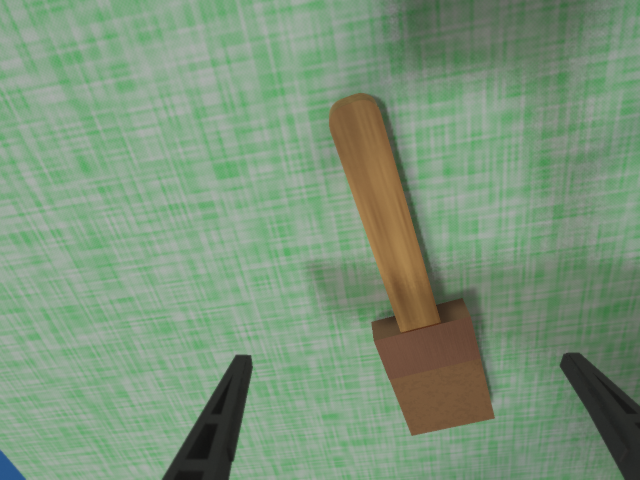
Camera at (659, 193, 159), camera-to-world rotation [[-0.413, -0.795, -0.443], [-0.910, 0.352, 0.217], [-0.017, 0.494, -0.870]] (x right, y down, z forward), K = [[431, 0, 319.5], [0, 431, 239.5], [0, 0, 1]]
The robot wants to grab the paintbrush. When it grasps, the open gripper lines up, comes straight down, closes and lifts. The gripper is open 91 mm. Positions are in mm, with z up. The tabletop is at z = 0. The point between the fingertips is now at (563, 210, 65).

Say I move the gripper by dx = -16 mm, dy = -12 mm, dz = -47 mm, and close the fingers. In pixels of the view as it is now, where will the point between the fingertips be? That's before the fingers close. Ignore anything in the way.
(427, 291)

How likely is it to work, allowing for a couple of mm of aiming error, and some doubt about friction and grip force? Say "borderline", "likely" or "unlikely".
unlikely

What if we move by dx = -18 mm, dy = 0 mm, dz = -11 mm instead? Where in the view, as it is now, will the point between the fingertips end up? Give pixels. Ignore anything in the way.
(416, 370)

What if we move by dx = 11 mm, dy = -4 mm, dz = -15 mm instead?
(398, 298)
